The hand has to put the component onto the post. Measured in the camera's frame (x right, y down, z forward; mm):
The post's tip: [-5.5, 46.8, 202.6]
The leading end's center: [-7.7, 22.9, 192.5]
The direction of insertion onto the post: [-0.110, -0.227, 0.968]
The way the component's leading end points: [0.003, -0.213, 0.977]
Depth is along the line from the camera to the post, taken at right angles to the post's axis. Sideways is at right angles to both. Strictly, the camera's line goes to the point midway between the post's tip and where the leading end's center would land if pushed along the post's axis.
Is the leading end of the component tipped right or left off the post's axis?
right
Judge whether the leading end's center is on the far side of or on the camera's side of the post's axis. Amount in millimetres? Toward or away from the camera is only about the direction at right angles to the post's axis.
camera's side, 26 mm
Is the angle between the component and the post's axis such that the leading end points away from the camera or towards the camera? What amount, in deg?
away, 2°
